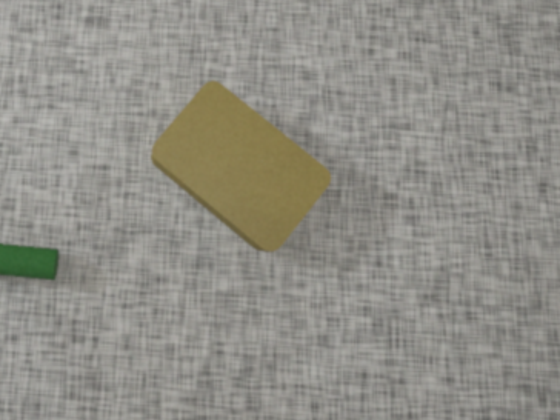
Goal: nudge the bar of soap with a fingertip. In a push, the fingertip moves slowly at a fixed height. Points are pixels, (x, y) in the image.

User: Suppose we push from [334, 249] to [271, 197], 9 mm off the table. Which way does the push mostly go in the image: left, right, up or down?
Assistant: left

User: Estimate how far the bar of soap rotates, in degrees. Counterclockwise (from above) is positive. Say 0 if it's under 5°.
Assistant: 0
